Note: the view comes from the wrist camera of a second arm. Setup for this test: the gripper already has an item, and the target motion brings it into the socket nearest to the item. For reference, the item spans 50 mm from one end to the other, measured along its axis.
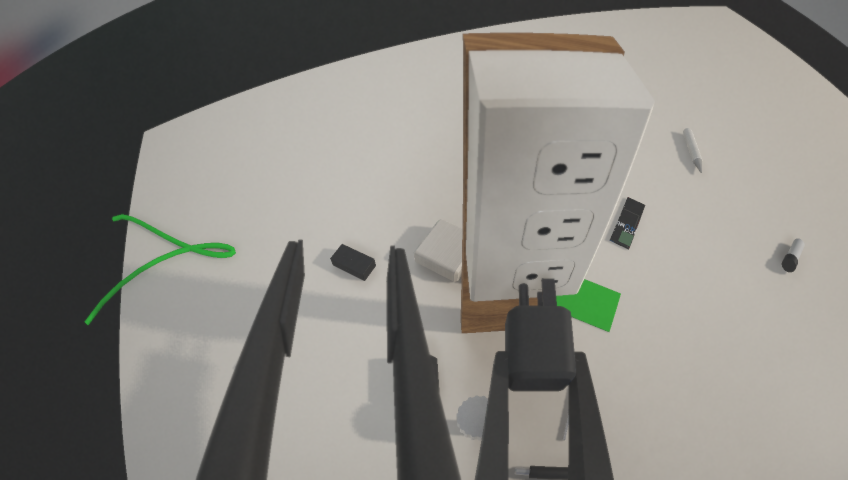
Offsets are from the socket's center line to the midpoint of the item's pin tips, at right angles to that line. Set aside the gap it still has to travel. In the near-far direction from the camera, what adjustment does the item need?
Move it farther from the camera.
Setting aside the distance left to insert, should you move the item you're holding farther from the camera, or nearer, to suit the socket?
Farther
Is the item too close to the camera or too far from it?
Too close
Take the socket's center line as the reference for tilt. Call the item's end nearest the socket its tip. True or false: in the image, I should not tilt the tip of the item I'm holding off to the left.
False
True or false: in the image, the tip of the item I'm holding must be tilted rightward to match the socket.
False
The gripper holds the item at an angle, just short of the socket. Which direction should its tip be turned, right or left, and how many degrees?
Left, 5.7 degrees
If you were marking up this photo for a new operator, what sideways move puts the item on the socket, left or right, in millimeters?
Right, 5 mm
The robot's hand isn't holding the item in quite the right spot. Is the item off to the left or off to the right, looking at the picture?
It's off to the left.
